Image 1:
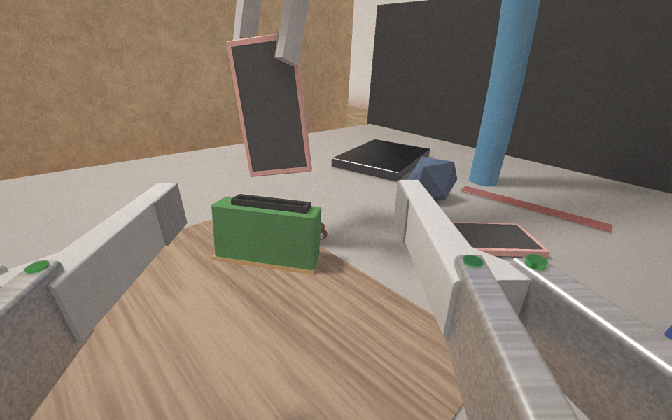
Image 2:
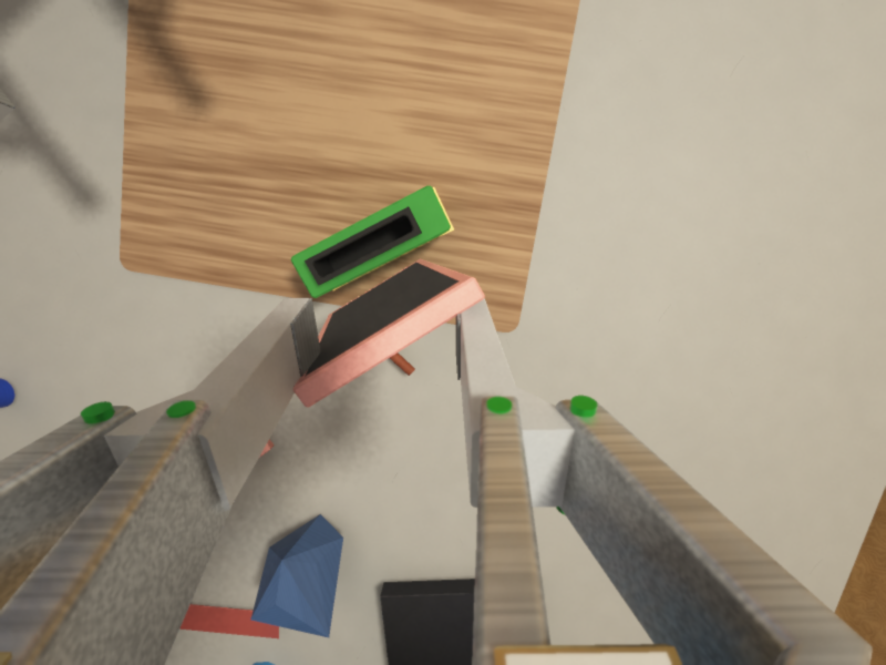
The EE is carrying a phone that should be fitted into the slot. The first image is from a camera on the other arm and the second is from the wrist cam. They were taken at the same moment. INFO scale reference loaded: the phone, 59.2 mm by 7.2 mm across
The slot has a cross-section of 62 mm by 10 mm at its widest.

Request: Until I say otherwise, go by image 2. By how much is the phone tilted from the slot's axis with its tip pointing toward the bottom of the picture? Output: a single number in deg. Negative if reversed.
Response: +2
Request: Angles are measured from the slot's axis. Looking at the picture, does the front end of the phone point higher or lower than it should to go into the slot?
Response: lower
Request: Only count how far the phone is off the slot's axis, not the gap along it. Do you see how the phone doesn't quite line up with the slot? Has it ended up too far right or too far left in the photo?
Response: It's ended up too far right.
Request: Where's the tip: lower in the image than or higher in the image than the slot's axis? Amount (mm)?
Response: Lower, 23.2 mm
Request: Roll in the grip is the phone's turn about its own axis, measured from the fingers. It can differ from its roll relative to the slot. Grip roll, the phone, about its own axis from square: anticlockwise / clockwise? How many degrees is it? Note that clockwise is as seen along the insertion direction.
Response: Anticlockwise, 30°
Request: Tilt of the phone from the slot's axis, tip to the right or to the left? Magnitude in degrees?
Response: Left, 10°
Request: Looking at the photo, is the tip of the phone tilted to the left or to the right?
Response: To the left.
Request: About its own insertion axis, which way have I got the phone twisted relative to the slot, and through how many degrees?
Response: Counterclockwise, through 4 degrees.
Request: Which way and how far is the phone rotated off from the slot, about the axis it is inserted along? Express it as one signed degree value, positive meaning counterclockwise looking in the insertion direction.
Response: +4°
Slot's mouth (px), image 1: [271, 200]
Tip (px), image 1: [281, 173]
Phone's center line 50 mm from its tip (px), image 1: [273, 119]
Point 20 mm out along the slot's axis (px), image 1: [271, 178]
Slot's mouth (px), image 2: [362, 247]
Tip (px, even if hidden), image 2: [378, 291]
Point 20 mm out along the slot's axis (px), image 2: [355, 248]
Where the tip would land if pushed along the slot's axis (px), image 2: [382, 287]
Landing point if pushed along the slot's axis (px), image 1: [281, 192]
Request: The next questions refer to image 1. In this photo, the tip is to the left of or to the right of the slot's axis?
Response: Right
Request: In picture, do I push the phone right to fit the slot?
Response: No
